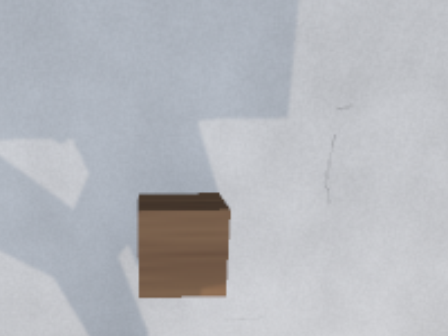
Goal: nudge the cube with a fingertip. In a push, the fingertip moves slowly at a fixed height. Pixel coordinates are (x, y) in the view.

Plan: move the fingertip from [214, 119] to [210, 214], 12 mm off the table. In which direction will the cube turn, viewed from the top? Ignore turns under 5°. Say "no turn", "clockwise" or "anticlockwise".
clockwise
